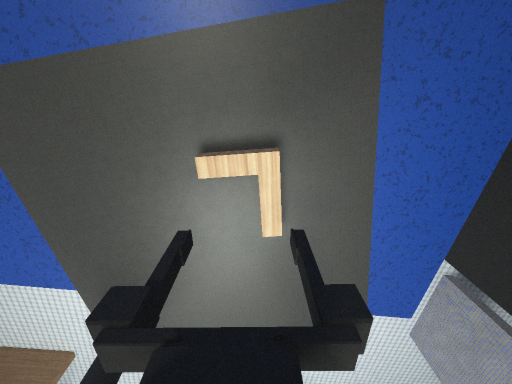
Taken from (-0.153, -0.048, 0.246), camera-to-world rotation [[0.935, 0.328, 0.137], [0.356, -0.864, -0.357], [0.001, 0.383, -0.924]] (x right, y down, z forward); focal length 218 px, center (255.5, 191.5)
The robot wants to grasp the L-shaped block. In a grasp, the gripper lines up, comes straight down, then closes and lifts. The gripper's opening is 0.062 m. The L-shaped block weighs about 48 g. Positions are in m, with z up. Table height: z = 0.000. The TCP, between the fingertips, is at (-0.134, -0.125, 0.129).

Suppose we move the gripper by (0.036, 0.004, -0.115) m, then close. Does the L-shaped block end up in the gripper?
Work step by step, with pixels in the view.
Open fingertips: (251, 185) and (306, 184)
Their height above the table: 0.014 m
Way in: clear.
The fingers overlap it by 0.006 m from their tips.
Width at the pads: 0.024 m
Once gripped, the pads press on it head-on.
Weight: about 48 g
Center of mass: (254, 182), 0.017 m horizontally from the middle of where it's gripped
The pads can hold that.
Answer: Yes.
